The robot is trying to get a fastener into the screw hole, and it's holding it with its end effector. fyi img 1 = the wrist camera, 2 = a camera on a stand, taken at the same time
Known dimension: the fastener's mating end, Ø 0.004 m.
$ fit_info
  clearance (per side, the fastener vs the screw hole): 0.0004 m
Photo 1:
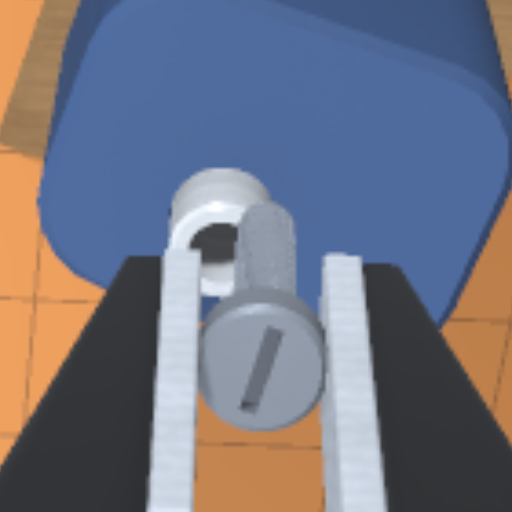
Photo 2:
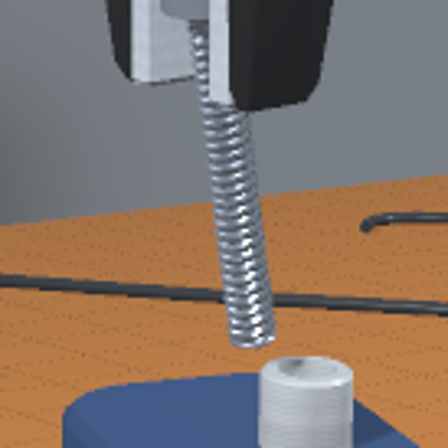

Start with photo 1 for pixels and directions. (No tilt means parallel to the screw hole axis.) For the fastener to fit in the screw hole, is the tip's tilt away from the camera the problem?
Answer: Yes
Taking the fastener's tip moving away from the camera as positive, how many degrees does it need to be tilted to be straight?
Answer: -12°
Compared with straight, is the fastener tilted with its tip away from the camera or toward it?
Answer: It's tilted with its tip away from the camera.
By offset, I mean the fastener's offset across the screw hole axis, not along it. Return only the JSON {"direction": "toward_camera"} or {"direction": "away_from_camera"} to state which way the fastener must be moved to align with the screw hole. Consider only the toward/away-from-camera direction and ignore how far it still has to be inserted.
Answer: {"direction": "away_from_camera"}
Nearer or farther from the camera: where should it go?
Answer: farther
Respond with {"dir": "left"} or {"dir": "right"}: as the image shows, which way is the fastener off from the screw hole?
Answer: {"dir": "right"}
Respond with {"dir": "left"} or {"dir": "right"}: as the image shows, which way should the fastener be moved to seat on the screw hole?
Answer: {"dir": "left"}
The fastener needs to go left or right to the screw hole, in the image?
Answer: Left
